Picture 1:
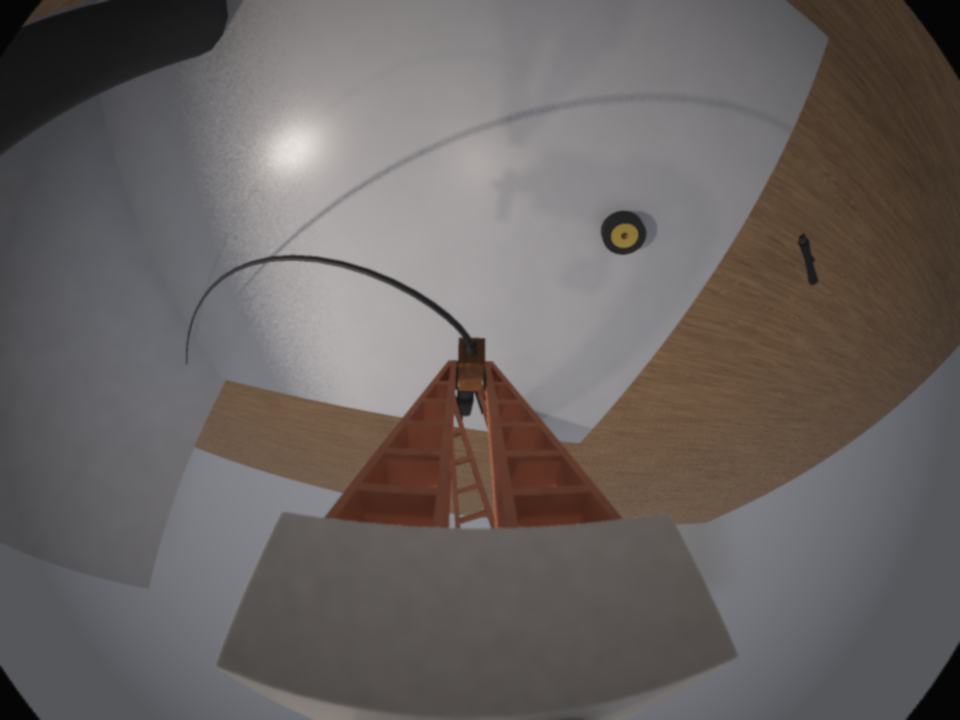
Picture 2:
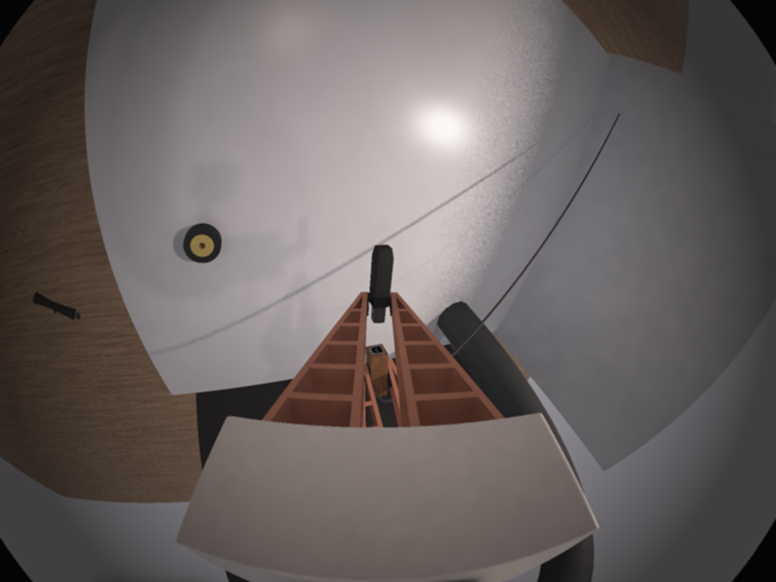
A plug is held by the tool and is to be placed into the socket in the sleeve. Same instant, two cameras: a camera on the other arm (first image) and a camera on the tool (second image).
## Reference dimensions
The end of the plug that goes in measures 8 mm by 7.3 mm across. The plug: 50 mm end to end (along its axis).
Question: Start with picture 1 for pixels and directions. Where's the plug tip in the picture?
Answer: (466, 386)
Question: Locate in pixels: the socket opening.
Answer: (469, 379)
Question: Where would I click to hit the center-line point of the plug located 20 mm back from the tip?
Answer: (465, 397)
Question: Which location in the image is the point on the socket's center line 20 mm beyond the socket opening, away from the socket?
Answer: (469, 390)
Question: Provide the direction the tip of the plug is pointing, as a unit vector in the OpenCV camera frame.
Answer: [0.07, -0.43, -0.90]
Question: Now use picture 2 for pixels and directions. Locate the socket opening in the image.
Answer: (376, 349)
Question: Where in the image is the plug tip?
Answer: (377, 320)
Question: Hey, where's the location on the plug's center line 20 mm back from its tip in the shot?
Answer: (379, 293)
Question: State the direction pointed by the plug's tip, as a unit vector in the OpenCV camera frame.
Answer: [-0.08, 0.89, 0.45]
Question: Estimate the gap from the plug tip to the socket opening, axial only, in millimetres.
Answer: 21.4
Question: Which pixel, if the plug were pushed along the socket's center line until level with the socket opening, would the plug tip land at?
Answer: (377, 346)
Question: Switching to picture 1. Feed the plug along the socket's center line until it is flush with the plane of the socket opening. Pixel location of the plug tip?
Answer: (467, 374)
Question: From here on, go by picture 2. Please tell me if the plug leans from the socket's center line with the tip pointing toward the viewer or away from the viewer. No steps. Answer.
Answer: away
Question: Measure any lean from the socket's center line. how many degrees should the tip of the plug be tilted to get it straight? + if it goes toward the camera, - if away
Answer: +2°
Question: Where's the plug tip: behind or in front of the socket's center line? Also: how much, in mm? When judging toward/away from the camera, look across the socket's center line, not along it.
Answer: 3.5 mm behind
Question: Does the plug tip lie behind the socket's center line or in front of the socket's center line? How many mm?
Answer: 3.5 mm behind
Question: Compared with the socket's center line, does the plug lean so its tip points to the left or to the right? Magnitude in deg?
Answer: 3 degrees left
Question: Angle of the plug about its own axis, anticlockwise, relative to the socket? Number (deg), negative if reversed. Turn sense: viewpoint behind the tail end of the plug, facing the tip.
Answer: -1
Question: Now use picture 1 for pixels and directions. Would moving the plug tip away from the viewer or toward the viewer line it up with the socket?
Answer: toward
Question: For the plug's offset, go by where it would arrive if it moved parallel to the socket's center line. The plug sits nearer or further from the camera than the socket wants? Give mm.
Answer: Further, 3.2 mm.
